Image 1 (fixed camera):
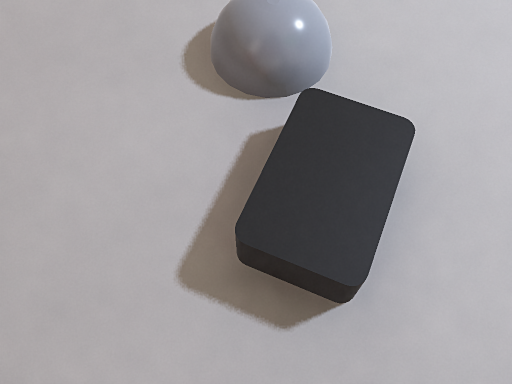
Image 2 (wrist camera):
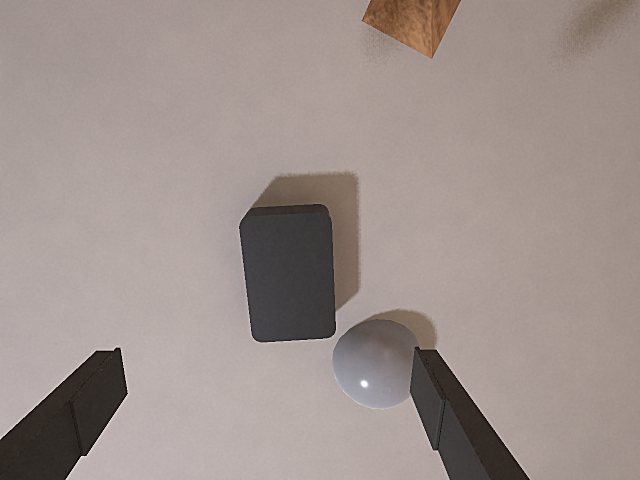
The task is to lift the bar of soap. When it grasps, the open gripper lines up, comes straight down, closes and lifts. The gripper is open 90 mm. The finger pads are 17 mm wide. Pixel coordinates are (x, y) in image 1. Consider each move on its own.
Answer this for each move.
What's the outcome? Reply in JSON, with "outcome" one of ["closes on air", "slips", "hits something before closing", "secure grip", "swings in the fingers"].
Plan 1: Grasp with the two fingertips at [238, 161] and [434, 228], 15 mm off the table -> {"outcome": "secure grip"}
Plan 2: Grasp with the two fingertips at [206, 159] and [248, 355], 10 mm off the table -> {"outcome": "slips"}
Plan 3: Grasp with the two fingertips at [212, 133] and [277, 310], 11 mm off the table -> {"outcome": "slips"}
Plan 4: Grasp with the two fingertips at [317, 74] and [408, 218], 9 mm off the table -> {"outcome": "hits something before closing"}
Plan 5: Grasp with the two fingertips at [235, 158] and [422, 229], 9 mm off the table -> {"outcome": "secure grip"}
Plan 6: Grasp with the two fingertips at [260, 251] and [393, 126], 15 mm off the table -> {"outcome": "hits something before closing"}
